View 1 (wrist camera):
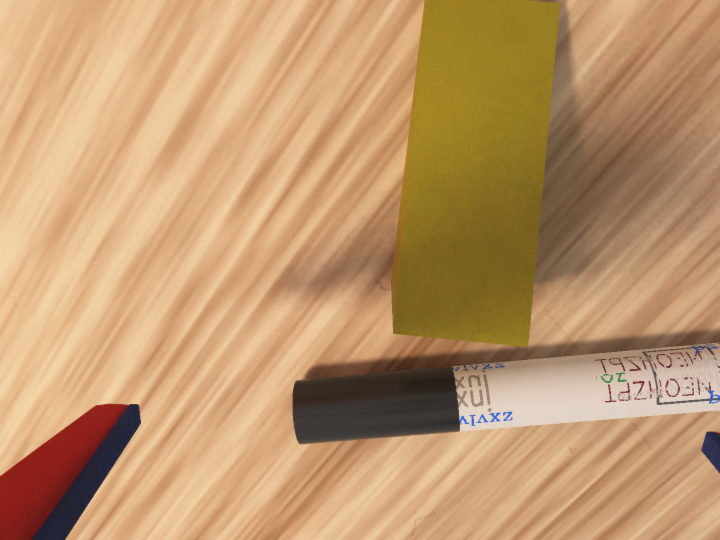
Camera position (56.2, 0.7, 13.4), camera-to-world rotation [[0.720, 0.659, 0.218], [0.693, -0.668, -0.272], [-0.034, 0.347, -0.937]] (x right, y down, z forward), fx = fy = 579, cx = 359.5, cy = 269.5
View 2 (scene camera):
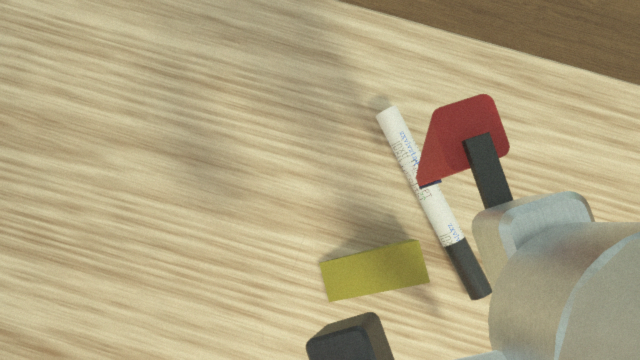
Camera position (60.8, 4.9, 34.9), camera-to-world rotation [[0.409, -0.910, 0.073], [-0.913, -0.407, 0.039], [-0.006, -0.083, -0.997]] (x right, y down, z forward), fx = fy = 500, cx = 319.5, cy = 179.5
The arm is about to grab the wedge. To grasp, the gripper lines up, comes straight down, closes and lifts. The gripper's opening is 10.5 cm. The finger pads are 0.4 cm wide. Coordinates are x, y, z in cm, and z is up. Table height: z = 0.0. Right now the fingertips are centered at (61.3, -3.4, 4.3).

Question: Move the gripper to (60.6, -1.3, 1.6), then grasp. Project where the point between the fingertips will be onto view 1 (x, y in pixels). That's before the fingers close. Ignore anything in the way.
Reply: (458, 275)

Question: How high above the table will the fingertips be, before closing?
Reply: 1.6 cm

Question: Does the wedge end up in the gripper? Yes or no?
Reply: Yes
